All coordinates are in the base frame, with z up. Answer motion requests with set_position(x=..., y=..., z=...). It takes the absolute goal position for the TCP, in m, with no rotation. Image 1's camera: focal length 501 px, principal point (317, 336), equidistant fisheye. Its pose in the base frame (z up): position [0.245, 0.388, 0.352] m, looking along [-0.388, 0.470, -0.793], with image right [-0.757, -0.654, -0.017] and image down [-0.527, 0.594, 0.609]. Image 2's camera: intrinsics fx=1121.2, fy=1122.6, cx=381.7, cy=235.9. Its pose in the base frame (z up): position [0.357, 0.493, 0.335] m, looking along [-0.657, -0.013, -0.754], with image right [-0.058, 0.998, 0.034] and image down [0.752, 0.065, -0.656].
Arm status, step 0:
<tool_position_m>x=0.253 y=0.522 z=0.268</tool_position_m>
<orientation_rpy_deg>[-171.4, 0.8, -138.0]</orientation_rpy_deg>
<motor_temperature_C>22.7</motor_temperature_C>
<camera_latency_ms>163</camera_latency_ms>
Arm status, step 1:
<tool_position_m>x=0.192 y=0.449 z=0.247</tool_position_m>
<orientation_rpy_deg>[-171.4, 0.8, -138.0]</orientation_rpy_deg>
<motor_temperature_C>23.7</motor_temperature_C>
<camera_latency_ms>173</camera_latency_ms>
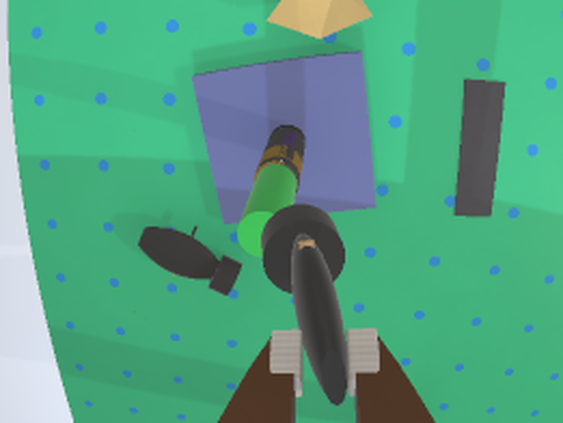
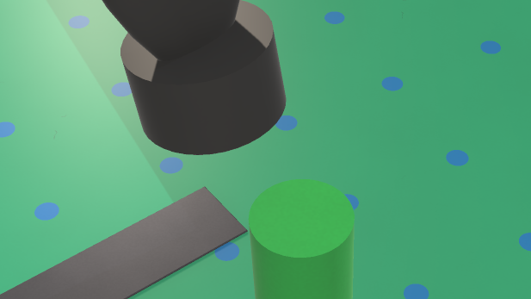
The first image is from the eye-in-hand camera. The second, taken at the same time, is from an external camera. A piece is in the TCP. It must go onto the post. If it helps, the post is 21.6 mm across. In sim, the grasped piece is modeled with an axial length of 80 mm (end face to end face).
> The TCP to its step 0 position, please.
set_position(x=0.253, y=0.522, z=0.268)

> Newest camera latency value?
173 ms

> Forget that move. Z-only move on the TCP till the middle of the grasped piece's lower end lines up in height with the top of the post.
set_position(x=0.192, y=0.449, z=0.225)
